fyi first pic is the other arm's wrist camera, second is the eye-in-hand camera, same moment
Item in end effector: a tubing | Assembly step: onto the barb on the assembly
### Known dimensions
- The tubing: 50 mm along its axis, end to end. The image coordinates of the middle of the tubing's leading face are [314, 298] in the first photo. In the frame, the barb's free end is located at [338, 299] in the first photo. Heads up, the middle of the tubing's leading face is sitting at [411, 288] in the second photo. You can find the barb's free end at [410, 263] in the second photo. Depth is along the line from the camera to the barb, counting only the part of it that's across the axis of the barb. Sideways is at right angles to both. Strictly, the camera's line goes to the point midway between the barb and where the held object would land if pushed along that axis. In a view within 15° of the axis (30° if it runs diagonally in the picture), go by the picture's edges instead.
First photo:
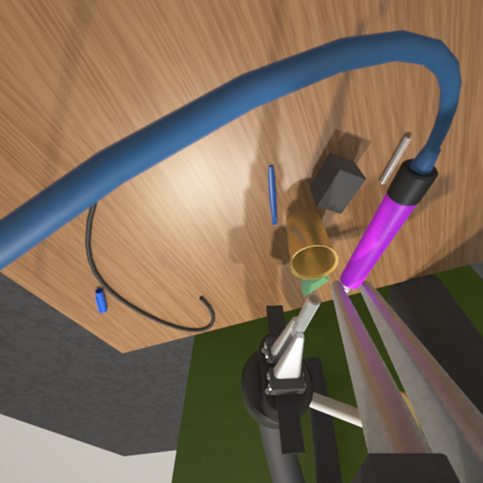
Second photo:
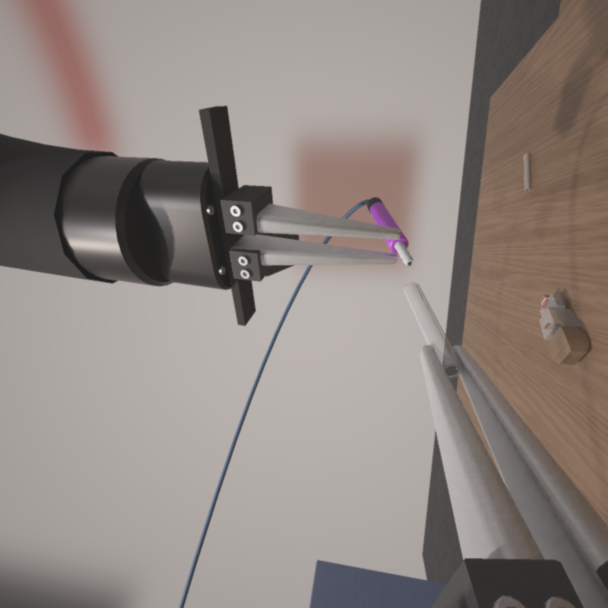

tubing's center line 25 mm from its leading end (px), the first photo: [304, 318]
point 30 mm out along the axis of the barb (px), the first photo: [324, 321]
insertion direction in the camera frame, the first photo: [0.00, -0.62, -0.79]
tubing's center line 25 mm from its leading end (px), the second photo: [428, 323]
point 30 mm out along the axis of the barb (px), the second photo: [433, 301]
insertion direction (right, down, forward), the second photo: [-0.03, -0.57, 0.82]
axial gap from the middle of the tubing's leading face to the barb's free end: 0.0027 m
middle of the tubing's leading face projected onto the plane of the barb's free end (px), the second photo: [409, 285]
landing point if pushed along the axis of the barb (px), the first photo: [315, 296]
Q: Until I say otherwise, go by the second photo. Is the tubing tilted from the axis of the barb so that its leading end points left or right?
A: right
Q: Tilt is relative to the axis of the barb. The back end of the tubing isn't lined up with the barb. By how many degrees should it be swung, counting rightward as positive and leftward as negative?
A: +2°
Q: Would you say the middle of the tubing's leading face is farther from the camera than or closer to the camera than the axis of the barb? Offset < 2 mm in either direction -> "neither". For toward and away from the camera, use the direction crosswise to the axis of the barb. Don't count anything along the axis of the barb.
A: farther
